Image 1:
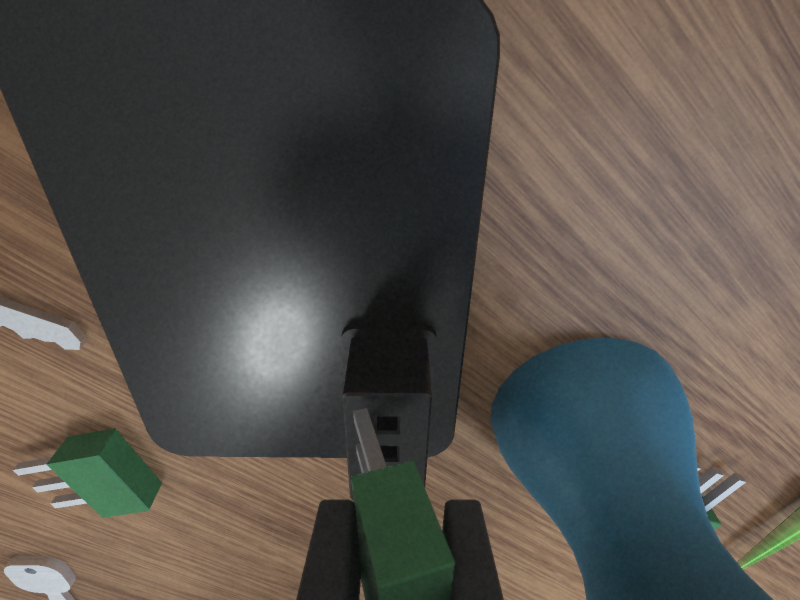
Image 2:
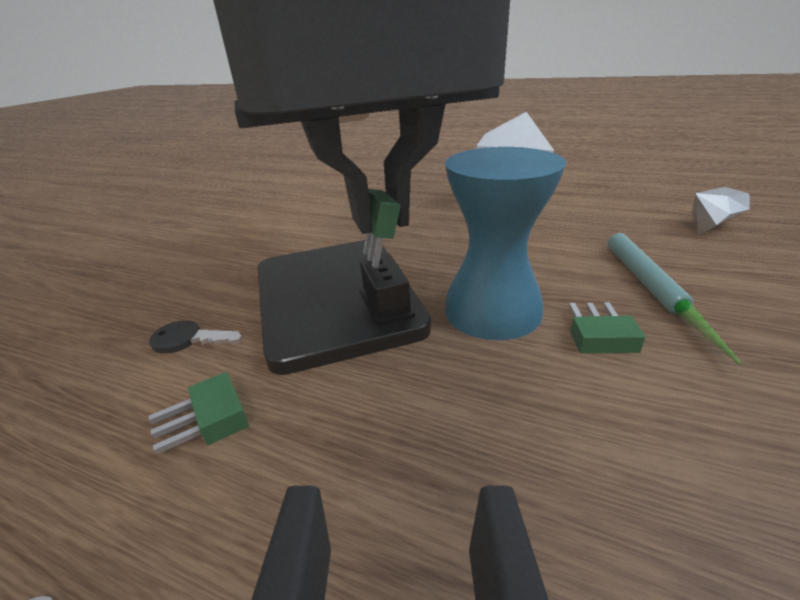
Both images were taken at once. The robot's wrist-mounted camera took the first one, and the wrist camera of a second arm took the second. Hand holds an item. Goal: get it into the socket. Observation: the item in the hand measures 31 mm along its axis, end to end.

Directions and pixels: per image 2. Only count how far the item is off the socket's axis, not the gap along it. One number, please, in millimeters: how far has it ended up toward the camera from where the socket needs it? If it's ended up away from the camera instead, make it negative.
-4.7 mm
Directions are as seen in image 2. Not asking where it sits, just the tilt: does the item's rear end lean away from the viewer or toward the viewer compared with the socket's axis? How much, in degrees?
away, 7 degrees
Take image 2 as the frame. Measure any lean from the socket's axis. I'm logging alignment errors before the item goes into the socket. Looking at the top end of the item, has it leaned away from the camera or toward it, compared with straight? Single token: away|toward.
away
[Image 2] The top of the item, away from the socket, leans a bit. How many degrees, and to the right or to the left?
16° to the right
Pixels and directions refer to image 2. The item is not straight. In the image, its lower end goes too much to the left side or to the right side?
left
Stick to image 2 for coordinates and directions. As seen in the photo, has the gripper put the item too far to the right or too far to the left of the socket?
It has put it too far to the left.
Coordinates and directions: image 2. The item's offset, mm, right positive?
-5.5 mm
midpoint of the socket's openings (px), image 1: (387, 453)
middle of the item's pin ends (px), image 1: (362, 447)
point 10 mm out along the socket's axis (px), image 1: (385, 501)
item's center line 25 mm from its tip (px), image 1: (403, 586)
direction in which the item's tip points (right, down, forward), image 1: [-0.29, -0.48, 0.83]
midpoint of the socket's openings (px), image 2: (383, 269)
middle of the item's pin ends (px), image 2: (370, 259)
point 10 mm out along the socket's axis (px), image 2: (381, 250)
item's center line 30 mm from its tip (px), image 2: (382, 197)
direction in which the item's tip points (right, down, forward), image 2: [-0.20, 0.89, 0.41]
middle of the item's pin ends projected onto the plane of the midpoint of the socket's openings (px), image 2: (371, 265)
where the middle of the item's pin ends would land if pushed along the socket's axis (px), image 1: (363, 433)
